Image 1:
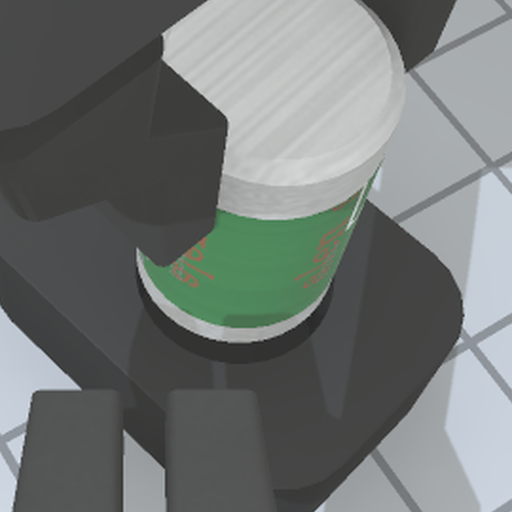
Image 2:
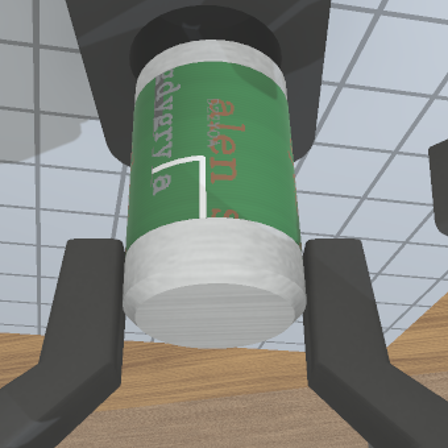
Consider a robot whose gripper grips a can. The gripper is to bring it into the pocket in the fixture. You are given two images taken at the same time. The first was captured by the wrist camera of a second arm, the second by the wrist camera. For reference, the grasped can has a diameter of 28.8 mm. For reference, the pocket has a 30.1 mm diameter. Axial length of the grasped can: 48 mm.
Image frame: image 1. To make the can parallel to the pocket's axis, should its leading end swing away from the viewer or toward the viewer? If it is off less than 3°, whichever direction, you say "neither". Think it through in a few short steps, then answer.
If it were straight, the can would be seen about 28° from end-on
It's seen about 27° from end-on
Its back end leans 28 - 27 = 1° toward the viewer, so its leading end points away from the viewer
Answer: neither
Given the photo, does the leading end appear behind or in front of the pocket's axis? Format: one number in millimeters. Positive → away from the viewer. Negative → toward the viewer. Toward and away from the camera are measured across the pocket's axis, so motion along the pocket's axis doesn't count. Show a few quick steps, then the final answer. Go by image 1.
Image 1: leading end at (233,256), pocket at (235,271)
Image 2: leading end at (210,86), pocket at (205,62)
Let g be the gap along the axis, d the offset away from image 1's camera, and s the offset to the right in image 1
s ≈ -0.7 mm
In image 1 it looks 2.1 mm out along the axis: 0.46 g + 0.89 d = 2.1
In image 2 it looks 4.6 mm out along the axis: 0.73 g + 0.39 d - 0.55 s = 4.6
Solving: g = 6.2 mm, d = -0.9 mm
Answer: -0.9
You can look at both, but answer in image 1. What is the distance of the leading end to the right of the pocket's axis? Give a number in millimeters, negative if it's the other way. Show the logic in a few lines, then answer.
Leading end at (233,256), pocket at (235,271)
Gap along the axis ≈ 6.1 mm
Pushed straight in, it lands at (229,274)
Its miss has a component of 4.6 px to the left
Scale that way ≈ 6.63 px/mm
Offset = 4.6 / 6.63 = 0.7 mm
Answer: -0.7
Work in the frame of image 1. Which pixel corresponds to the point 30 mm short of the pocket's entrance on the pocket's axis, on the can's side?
(257,167)
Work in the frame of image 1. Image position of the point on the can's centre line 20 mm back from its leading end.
(249,189)
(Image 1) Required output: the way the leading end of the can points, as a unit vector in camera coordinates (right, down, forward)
[-0.03, 0.42, 0.91]
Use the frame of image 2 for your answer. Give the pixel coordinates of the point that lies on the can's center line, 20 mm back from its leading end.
(212,170)
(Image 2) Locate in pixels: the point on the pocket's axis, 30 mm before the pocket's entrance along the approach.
(205,189)
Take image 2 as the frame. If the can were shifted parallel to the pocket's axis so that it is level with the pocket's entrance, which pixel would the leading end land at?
(210,62)
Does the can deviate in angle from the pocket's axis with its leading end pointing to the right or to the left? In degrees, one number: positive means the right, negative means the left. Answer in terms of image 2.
0
